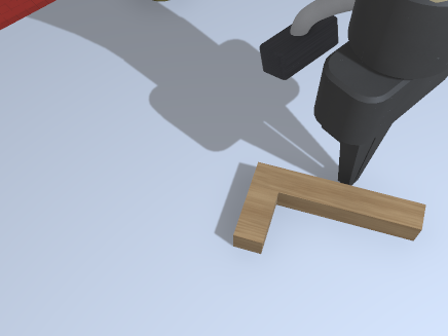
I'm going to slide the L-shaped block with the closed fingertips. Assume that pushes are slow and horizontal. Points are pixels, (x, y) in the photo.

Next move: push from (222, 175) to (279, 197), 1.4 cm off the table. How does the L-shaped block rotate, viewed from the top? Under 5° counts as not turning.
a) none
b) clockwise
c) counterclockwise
a
